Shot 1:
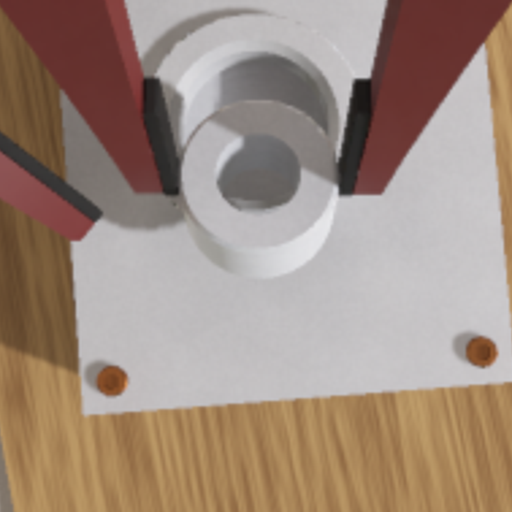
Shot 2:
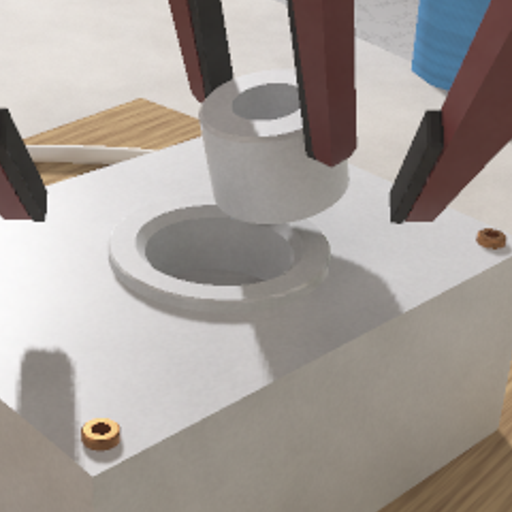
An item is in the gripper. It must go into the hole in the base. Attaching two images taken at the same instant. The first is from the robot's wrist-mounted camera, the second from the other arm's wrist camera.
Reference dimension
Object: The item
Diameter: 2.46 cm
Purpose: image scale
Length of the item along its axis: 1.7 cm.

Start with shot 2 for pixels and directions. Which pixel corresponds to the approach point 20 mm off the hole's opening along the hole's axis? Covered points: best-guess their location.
(224, 136)

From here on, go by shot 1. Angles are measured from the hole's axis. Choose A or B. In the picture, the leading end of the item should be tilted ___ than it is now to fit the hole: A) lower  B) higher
B

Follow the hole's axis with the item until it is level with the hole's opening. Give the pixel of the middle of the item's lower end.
(259, 207)

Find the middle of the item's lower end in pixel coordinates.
(259, 205)

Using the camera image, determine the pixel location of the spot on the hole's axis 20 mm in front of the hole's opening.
(250, 108)

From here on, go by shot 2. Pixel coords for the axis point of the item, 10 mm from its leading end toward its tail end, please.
(273, 136)

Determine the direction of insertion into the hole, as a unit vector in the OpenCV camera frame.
[-0.04, 0.89, 0.46]

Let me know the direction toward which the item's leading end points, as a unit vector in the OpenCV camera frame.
[0.15, 0.81, 0.57]

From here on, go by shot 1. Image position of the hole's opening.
(253, 124)

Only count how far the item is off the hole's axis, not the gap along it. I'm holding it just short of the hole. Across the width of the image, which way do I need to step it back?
To the left.

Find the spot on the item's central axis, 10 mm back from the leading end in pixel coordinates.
(258, 187)

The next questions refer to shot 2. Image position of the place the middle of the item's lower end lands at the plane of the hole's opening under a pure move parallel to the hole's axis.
(278, 219)

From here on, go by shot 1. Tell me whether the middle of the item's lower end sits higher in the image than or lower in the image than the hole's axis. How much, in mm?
14.3 mm lower

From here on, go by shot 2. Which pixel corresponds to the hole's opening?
(219, 242)

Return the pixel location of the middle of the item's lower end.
(280, 184)

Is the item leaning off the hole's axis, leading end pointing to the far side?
yes

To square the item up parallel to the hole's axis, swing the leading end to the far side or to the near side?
near side
